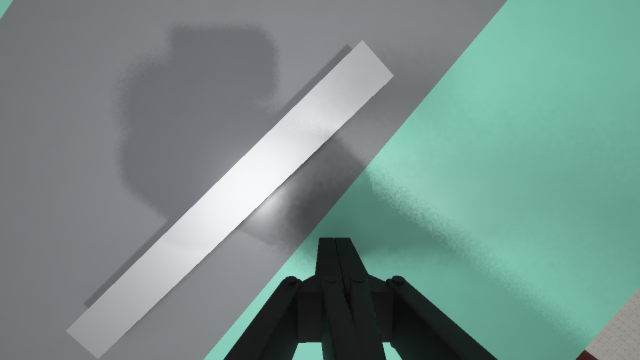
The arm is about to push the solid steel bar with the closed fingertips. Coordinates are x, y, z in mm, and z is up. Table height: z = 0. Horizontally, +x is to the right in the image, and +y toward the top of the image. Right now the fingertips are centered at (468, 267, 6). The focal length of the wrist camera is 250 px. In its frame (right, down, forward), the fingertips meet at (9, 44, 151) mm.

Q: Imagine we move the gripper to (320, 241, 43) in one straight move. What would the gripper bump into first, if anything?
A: Nothing

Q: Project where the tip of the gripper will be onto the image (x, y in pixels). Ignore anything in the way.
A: (21, 339)

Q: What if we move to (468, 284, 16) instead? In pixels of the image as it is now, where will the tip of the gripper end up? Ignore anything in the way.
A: (335, 232)

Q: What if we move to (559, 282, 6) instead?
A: (487, 228)

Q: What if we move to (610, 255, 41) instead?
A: (638, 304)
